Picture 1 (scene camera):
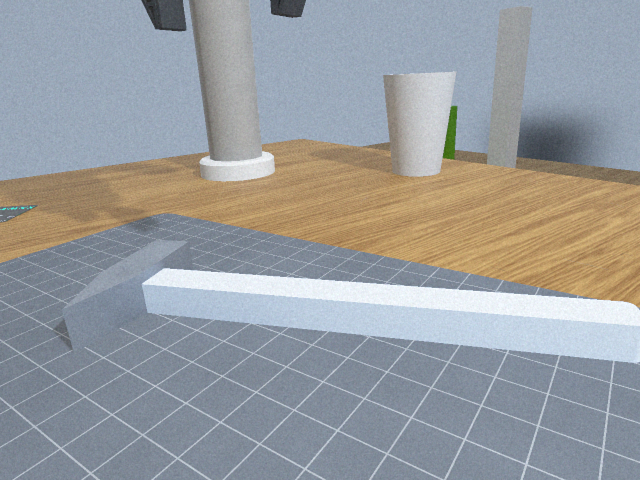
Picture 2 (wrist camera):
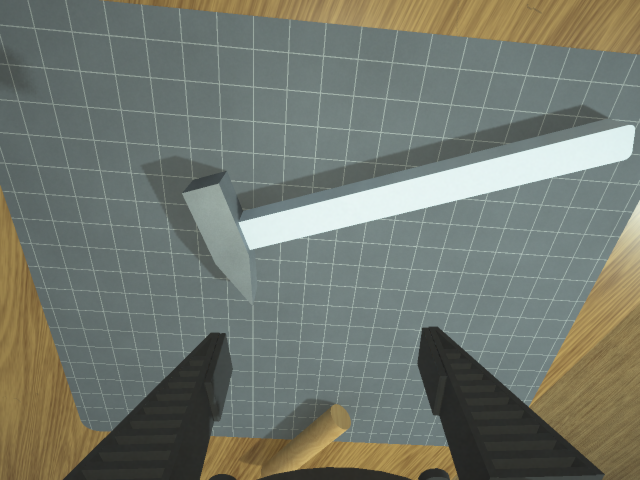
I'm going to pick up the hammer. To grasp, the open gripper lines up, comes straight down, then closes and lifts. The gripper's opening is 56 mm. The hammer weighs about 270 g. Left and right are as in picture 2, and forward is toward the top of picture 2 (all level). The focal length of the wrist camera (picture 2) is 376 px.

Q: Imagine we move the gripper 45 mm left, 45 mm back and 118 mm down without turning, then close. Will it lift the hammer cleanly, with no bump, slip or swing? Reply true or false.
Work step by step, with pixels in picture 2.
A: Open fingertips: [203, 263] and [293, 261]
Their height above the table: 11 mm
Way in: clear.
The fingers overlap it by 10 mm from their tips.
Width at the pads: 20 mm
Once gripped, the pads press on it about 10° from head-on.
Weight: about 270 g
Center of mass: [255, 225], 28 mm horizontally from the middle of where it's gripped
The pads can hold that.
Answer: true
